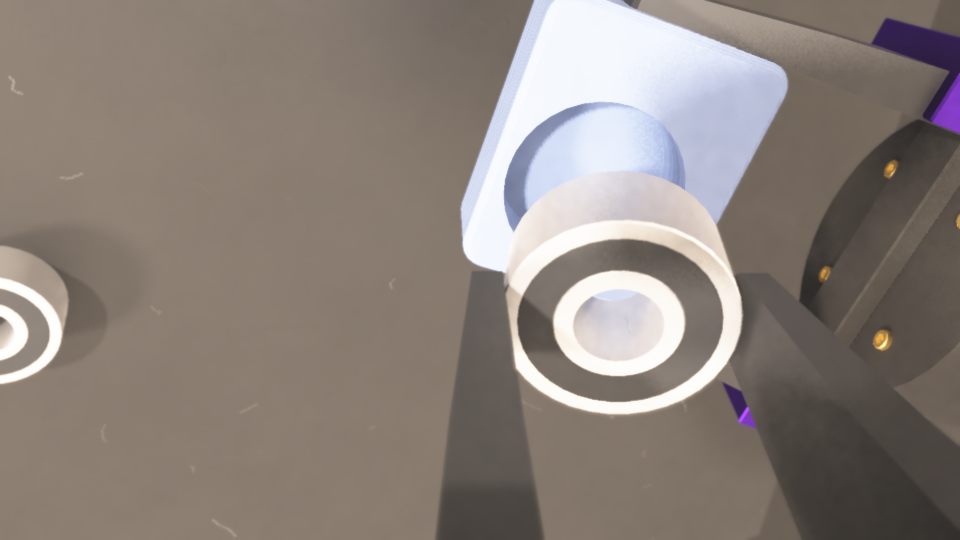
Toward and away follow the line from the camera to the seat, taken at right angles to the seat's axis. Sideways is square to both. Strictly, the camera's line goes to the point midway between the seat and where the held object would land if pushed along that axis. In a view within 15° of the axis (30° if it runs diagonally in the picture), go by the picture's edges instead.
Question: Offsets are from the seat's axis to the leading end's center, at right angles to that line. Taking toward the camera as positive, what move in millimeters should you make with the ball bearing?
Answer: 2.8 mm
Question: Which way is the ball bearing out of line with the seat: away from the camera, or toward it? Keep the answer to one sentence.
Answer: It is out of line away from the camera.
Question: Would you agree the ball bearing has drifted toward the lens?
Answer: No
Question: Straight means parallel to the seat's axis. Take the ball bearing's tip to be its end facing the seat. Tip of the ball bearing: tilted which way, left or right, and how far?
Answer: 10° to the right
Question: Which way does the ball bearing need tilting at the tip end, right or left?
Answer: Left
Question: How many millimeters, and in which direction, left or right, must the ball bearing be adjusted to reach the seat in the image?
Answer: 3.3 mm, right
